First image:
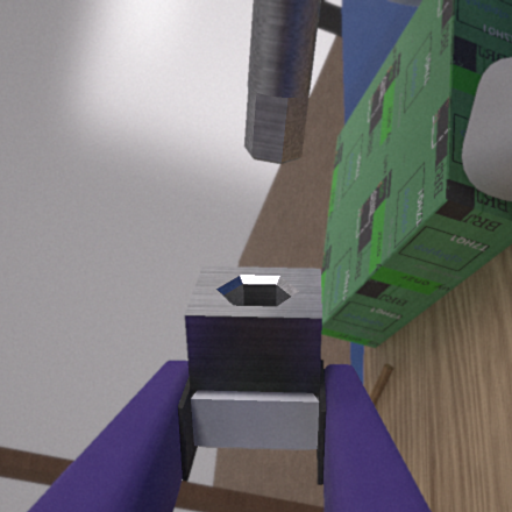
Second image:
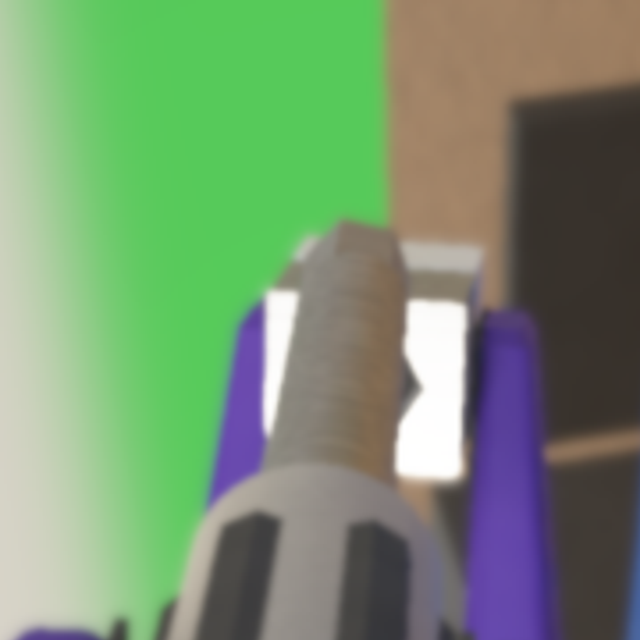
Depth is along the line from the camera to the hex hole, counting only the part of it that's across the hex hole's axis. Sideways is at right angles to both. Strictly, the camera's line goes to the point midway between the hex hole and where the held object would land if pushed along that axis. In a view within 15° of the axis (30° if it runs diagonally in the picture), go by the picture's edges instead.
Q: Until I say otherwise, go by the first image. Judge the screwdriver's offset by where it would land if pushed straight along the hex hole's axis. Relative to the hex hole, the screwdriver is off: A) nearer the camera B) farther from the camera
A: B

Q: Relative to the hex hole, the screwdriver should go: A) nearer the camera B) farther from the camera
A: A

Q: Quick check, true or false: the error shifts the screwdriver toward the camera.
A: False

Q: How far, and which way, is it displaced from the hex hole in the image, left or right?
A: 2 mm right

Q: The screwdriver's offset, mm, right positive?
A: 2 mm

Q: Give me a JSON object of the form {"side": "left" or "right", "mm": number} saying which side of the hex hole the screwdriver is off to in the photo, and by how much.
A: {"side": "right", "mm": 2}

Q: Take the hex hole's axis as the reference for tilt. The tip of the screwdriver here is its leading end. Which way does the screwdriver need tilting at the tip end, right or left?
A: Right

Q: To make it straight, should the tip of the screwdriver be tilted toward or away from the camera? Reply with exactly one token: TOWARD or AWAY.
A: TOWARD

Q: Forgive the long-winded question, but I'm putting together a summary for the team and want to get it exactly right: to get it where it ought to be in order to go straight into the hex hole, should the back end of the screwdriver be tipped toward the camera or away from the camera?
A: Away

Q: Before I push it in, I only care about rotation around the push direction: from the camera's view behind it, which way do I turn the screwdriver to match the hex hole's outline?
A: Counterclockwise
